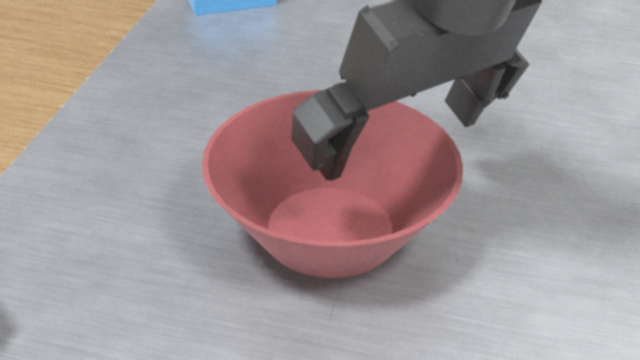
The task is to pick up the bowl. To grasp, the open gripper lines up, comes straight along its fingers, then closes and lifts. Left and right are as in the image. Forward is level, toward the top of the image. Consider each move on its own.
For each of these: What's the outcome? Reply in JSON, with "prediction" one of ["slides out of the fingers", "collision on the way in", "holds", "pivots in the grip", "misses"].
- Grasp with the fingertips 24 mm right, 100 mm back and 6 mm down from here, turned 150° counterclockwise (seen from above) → {"prediction": "collision on the way in"}
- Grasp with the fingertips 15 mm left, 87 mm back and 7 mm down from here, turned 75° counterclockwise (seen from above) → {"prediction": "pivots in the grip"}
